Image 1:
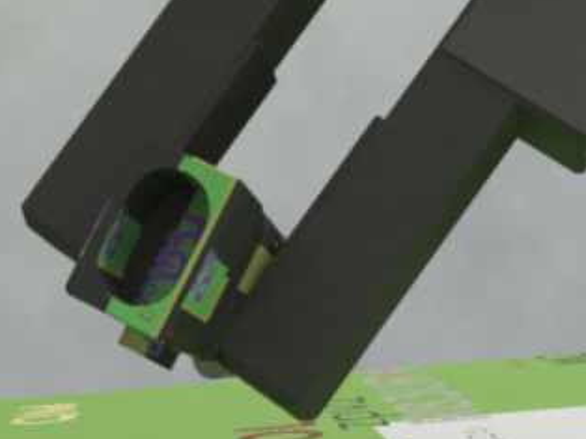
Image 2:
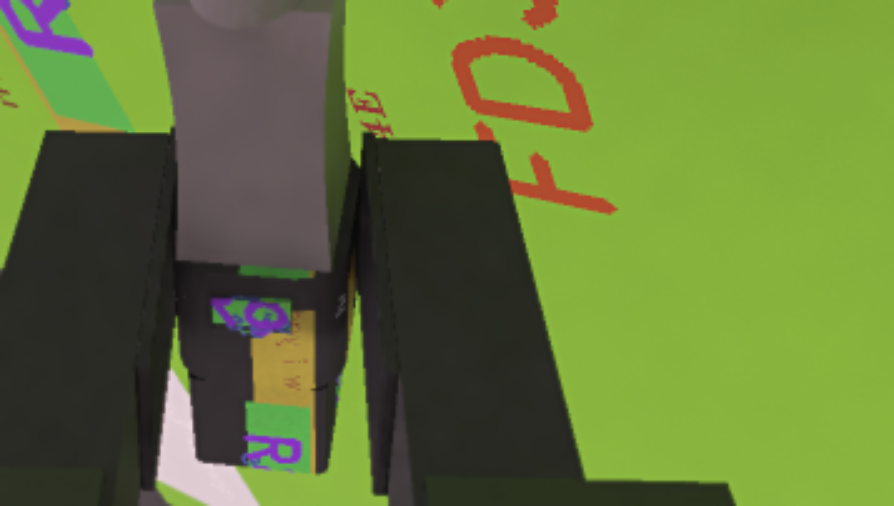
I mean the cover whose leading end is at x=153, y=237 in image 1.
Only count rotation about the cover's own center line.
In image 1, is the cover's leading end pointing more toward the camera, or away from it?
toward

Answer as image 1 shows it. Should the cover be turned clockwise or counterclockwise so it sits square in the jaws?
clockwise

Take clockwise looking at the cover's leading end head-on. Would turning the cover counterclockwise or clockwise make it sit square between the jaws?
clockwise
